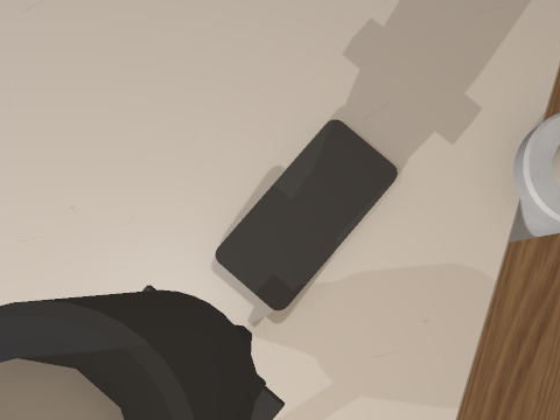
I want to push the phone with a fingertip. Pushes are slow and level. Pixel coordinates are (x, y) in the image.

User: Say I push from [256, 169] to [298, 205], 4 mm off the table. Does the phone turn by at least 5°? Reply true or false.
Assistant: false
